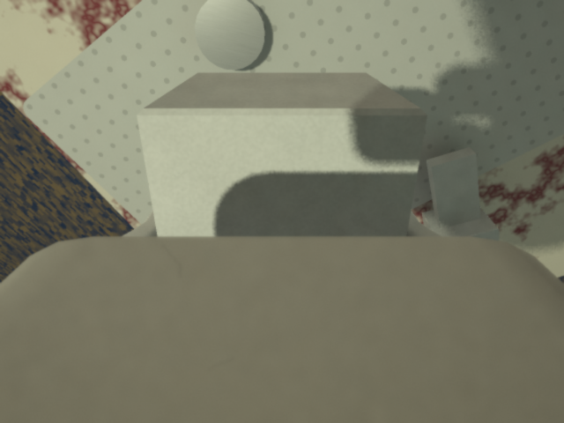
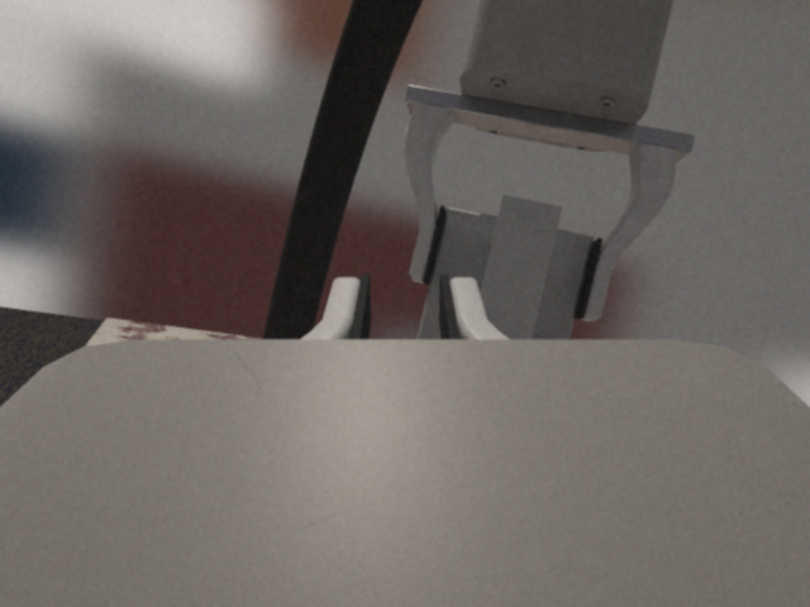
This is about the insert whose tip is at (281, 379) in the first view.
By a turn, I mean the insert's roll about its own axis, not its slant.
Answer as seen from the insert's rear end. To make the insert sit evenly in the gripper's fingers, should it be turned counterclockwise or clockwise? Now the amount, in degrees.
0.0°
